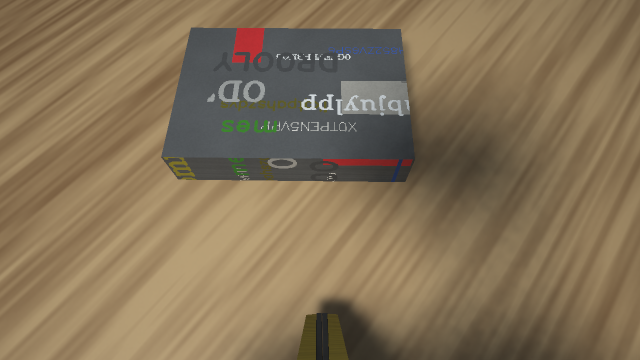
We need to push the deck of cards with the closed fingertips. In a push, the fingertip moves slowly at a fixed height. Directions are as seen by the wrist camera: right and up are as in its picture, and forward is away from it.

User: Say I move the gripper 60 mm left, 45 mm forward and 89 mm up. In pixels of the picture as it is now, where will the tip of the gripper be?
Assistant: [189, 89]

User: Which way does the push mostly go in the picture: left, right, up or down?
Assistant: up

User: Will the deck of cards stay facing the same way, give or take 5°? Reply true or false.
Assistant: false

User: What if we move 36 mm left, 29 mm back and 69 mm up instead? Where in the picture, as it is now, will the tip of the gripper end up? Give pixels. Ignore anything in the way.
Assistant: [186, 100]
